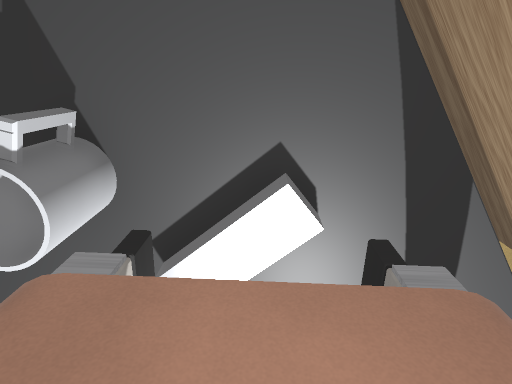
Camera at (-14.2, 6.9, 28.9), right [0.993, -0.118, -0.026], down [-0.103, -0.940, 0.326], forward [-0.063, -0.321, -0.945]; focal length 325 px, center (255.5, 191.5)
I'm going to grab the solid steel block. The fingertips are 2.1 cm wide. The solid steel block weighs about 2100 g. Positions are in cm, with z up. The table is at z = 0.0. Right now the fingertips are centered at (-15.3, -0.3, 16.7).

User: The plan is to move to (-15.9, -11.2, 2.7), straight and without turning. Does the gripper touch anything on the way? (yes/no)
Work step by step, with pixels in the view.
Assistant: Path of the gripper's tip: (258, 259) to (268, 283)
Height above the table: 16.7 cm to 2.7 cm
After 17.0 cm, a finger hits the solid steel block at (217, 269).
Answer: yes

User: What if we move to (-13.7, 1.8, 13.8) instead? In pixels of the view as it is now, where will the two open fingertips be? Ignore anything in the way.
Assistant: (195, 184) and (379, 191)

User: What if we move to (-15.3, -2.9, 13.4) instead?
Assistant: (183, 266) and (347, 273)

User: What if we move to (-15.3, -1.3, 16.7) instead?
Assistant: (159, 276) and (364, 285)

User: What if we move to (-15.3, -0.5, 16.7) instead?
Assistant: (155, 260) and (364, 269)

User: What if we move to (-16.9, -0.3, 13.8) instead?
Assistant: (141, 229) and (315, 236)

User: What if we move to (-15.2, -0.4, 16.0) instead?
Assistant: (160, 248) and (360, 257)

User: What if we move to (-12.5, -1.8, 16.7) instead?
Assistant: (223, 280) and (429, 289)

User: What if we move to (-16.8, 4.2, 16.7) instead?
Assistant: (90, 156) and (323, 164)
